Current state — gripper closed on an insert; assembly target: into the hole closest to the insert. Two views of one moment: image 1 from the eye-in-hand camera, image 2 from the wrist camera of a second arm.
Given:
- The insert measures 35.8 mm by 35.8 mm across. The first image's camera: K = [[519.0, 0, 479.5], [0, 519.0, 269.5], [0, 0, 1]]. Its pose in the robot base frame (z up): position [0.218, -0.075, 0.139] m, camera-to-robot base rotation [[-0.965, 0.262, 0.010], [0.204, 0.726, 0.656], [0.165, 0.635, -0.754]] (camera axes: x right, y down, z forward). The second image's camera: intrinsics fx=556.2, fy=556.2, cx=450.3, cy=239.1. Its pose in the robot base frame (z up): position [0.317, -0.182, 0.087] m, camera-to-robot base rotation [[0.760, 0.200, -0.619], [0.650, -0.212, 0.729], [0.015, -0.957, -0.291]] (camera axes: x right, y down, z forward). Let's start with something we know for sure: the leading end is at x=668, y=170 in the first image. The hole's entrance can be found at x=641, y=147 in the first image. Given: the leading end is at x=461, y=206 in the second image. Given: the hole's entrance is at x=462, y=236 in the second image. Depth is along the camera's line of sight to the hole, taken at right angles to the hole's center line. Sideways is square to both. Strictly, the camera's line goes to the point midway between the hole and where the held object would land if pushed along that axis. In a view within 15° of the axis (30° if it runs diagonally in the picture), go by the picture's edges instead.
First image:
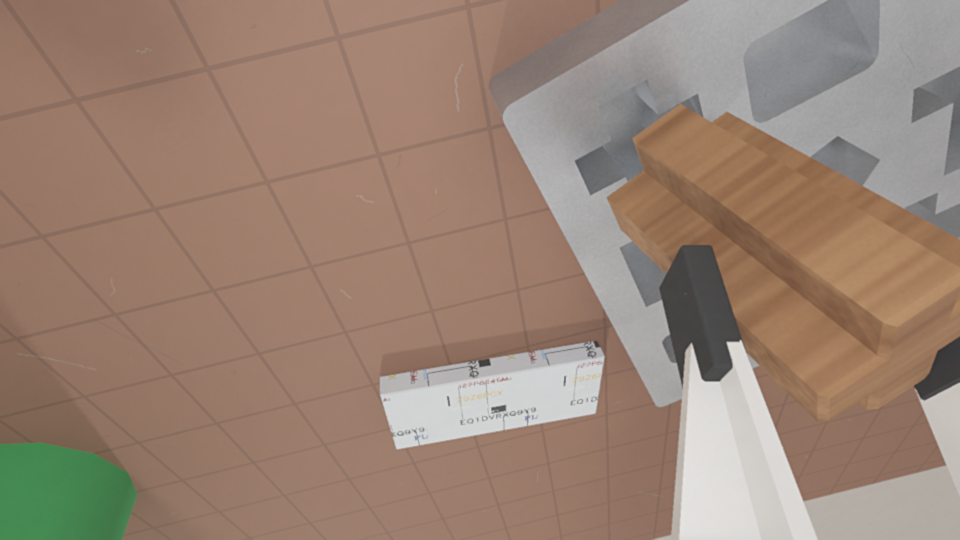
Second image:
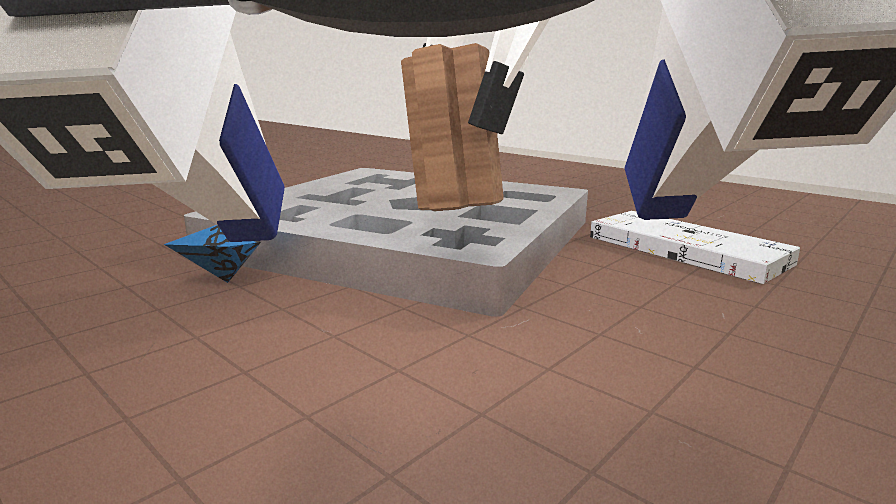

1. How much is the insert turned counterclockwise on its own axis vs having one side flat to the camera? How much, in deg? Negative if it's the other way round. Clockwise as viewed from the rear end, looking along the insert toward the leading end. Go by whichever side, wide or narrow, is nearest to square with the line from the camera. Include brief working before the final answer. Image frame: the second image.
Across its leading end, its midline runs from x=427, y=209 to x=496, y=203
Square to the camera, that would run from x=423, y=210 to x=498, y=202
So it's rolled about 23° clockwise
Answer: -23
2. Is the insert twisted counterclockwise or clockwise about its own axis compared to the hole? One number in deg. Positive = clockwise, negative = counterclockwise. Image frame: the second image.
-1
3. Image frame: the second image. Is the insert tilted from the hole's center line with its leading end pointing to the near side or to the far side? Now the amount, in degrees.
Near side, 10°
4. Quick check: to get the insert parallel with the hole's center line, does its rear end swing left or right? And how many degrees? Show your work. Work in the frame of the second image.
Leading end at x=461, y=206
50 mm back along its center line: x=448, y=91
If it were straight, that would be at x=463, y=89
The difference has a component of 15.0 px left
At about 2.35 px/mm, that's 15.0 / 2.35 = 6.4 mm
Its rear end leans asin(6.4 / 50) = 7° that way, so its leading end points right
Answer: Right, 7°
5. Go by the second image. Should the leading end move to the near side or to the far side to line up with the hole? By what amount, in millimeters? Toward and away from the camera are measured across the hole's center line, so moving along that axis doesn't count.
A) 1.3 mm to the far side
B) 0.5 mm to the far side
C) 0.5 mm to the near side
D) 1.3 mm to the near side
D
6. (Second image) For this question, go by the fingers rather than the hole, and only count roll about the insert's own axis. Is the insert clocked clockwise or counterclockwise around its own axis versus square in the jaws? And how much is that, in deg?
Counterclockwise, 29°
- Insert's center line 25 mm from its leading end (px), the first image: x=737, y=222
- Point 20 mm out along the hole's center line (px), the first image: x=673, y=183
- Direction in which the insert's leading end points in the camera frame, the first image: [-0.37, -0.60, 0.71]
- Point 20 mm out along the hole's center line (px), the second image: x=463, y=192
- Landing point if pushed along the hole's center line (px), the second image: x=460, y=235
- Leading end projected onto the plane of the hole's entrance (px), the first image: x=646, y=146
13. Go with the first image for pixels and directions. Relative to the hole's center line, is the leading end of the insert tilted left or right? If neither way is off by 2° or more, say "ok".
Left
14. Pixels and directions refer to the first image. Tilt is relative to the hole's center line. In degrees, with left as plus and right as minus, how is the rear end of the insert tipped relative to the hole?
-8°
